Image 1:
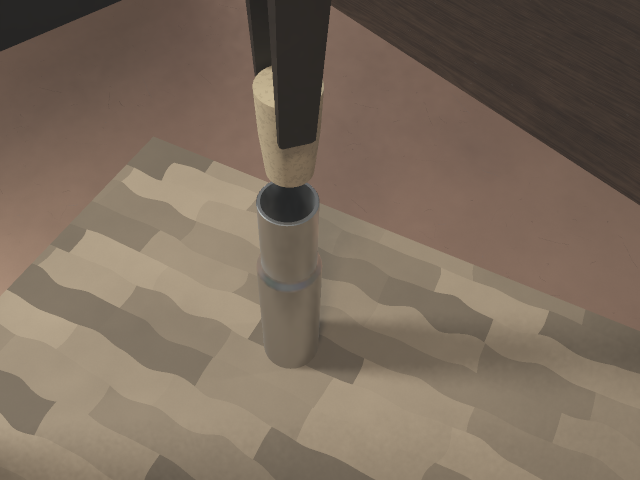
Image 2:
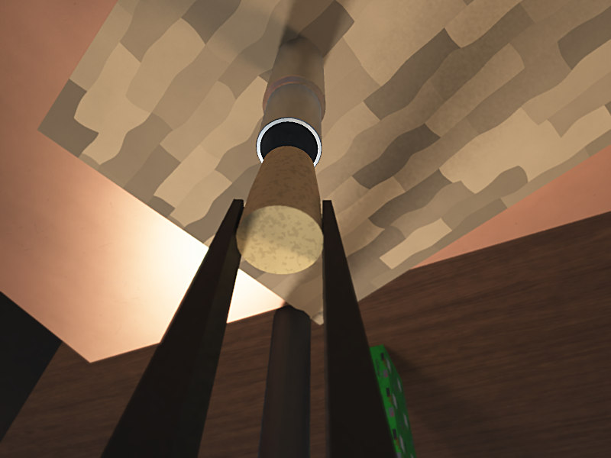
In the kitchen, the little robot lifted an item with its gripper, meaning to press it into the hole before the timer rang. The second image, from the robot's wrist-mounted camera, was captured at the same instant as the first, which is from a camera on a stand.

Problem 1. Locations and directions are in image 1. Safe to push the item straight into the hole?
Not yet. Move the item 1.3 mm to the left. Then push it straight in.
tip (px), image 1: [289, 169]
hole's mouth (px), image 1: [287, 200]
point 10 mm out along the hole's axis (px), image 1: [287, 186]
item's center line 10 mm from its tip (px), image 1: [289, 152]
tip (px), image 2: [288, 170]
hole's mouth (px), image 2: [288, 149]
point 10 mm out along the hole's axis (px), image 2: [287, 159]
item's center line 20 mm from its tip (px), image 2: [284, 197]
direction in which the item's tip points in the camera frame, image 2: [0.02, -0.60, 0.80]
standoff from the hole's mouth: 21.7 mm
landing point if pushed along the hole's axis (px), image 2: [290, 147]
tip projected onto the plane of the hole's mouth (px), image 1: [290, 201]
